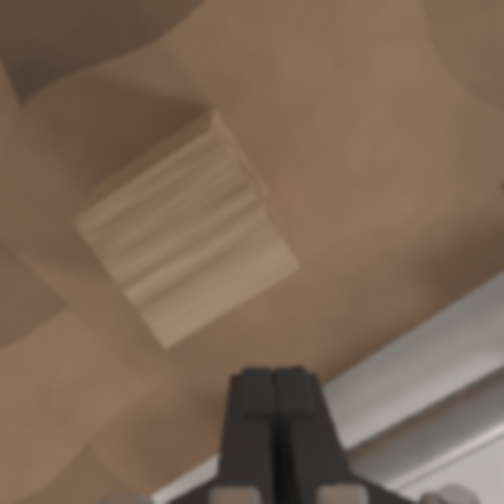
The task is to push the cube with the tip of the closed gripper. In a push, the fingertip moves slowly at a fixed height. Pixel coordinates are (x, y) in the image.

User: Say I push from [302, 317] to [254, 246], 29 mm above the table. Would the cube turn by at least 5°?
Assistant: Yes
